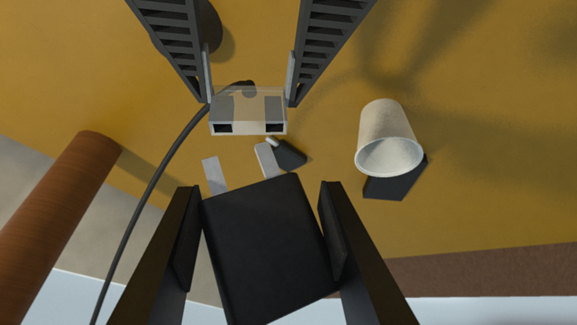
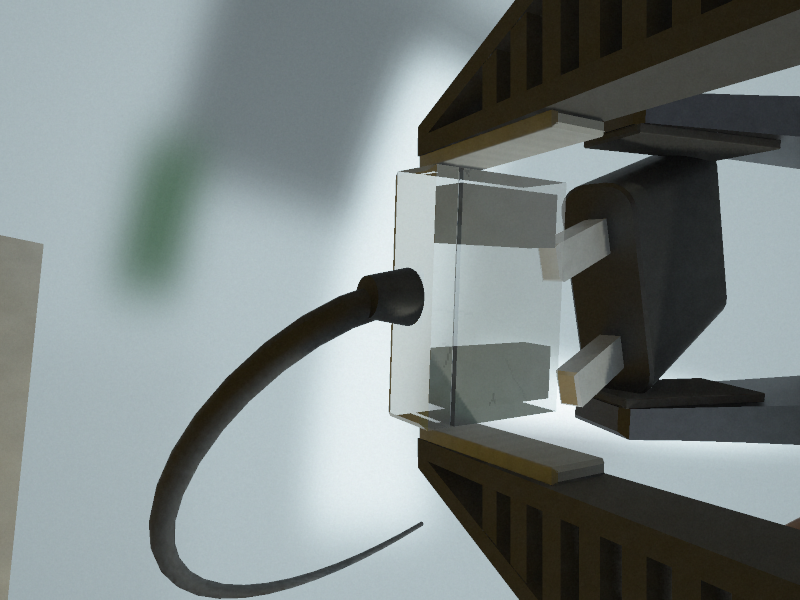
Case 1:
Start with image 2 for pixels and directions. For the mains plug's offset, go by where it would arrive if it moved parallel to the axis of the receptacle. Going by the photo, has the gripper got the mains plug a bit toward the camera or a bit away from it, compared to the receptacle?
A bit away from the camera, 4.8 mm.
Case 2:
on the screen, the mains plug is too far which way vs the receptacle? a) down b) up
a
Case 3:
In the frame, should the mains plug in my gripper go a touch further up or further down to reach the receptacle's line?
up
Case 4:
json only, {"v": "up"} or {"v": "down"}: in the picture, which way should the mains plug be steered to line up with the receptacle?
{"v": "up"}
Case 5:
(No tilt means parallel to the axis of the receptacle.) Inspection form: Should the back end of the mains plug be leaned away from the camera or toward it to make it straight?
The back end should be leaned 11° toward the camera.
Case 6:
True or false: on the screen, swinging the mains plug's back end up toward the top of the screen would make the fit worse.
True
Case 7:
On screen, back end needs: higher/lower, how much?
Lower, 19°
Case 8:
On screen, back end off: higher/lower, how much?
Higher, 19°
